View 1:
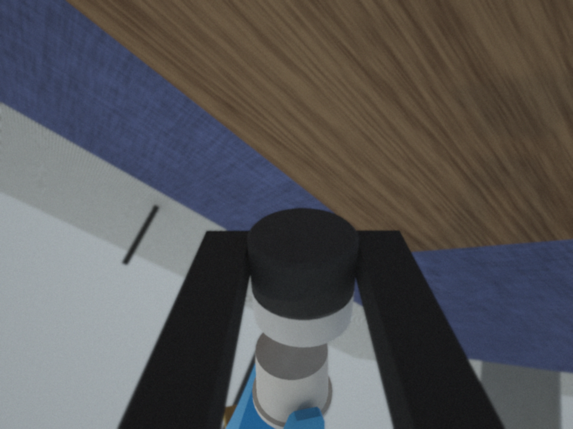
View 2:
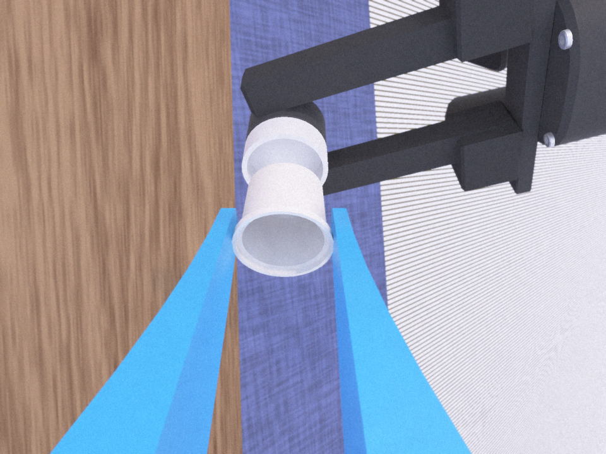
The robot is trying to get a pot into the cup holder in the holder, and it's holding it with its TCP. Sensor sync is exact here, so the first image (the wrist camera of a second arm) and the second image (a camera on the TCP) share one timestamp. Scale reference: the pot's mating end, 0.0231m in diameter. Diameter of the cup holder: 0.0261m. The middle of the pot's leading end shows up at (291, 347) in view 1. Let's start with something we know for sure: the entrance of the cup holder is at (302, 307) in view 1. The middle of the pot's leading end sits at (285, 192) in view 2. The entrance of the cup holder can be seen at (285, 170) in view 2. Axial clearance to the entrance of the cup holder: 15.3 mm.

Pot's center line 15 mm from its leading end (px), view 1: (292, 378)
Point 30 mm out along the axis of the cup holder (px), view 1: (302, 372)
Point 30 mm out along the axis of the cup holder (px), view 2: (281, 236)
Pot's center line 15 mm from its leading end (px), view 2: (283, 228)
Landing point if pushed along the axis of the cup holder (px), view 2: (286, 161)
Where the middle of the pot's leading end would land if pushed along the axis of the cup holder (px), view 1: (290, 311)

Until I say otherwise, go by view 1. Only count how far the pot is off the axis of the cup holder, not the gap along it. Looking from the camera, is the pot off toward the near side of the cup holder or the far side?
Near side

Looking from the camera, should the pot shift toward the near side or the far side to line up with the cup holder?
Far side

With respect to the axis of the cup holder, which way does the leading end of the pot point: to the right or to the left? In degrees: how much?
0 degrees
